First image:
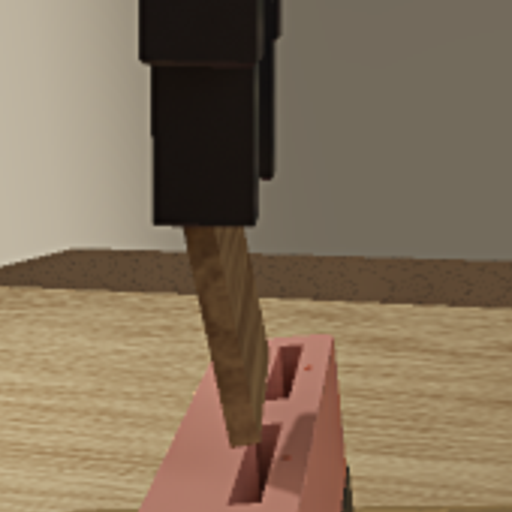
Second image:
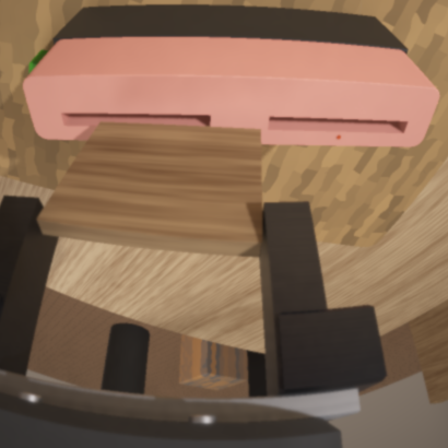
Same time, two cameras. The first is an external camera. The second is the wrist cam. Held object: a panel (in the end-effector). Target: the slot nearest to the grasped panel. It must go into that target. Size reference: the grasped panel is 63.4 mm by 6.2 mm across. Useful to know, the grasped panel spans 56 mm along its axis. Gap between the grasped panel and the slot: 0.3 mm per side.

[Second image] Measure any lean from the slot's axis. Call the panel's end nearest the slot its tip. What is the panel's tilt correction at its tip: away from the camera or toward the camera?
The tip needs 4° toward the camera.

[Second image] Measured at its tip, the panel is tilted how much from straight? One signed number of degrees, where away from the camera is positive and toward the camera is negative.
+4°

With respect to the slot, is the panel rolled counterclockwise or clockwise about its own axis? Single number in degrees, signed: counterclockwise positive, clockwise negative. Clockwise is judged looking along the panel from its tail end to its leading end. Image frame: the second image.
2

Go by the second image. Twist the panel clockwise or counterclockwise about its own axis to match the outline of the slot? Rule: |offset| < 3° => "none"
none

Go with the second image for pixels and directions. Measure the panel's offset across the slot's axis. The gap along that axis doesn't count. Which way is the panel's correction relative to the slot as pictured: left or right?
Left

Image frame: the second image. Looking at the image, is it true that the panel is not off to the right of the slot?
No

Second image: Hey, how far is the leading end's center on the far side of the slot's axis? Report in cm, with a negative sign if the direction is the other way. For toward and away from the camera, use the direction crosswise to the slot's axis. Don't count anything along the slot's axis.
-0.7

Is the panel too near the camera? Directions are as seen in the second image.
Yes

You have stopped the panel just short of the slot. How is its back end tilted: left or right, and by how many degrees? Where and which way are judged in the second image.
Left, 6°

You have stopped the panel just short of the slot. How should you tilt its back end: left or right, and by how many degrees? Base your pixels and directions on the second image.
Right, 6°
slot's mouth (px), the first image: [256, 461]
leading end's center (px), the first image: [251, 398]
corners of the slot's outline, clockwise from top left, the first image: [253, 425], [282, 422], [261, 502], [226, 505]
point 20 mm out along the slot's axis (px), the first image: [247, 370]
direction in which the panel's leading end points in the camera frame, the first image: [0.15, 0.94, 0.30]
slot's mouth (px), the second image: [133, 120]
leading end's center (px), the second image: [178, 131]
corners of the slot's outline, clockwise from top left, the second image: [60, 112], [210, 115], [210, 128], [64, 125]
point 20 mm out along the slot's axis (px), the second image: [123, 151]
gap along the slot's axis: 0.9 cm
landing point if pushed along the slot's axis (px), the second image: [180, 117]
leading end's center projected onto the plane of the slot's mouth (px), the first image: [256, 438]
